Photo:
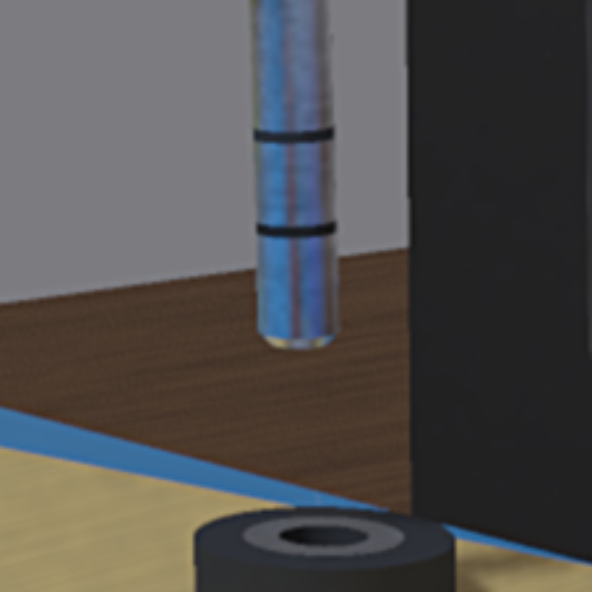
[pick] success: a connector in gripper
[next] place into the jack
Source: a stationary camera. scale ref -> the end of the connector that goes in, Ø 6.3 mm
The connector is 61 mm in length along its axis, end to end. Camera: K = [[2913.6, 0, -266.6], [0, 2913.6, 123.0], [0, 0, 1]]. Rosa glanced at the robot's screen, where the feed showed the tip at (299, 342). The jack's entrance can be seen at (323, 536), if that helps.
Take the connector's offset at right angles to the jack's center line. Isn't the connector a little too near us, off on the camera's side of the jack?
No

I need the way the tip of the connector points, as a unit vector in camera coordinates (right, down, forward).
[0.05, 0.99, 0.13]

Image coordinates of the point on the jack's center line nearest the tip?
(320, 349)

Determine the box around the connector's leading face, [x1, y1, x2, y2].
[271, 336, 327, 348]

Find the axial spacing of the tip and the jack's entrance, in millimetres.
15.0 mm

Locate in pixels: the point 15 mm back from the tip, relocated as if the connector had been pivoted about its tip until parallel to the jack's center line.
(296, 156)

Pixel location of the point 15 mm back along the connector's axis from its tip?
(294, 157)

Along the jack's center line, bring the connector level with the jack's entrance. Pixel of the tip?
(302, 526)
